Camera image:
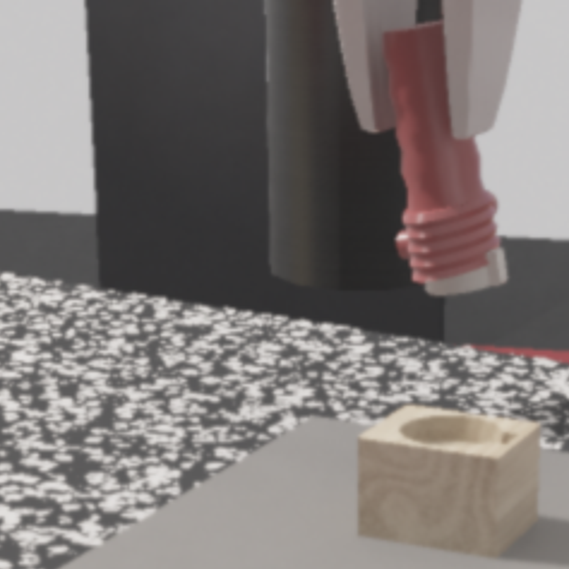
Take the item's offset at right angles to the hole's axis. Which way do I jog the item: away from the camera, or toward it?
toward
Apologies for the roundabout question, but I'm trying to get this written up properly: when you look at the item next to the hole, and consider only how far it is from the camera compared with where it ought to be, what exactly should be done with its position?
Move it closer to the camera
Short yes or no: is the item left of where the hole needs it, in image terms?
No
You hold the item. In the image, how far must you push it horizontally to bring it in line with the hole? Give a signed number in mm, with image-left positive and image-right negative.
+2.0 mm
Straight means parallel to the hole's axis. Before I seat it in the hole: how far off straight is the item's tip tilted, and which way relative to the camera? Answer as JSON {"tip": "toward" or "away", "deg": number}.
{"tip": "toward", "deg": 3.7}
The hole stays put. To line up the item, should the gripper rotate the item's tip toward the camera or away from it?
Rotate the tip 3.7° away from the camera.
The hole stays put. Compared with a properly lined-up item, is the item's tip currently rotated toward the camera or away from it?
The tip is rotated 3.7° toward the camera.
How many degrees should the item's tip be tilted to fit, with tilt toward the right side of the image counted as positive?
-10.2°
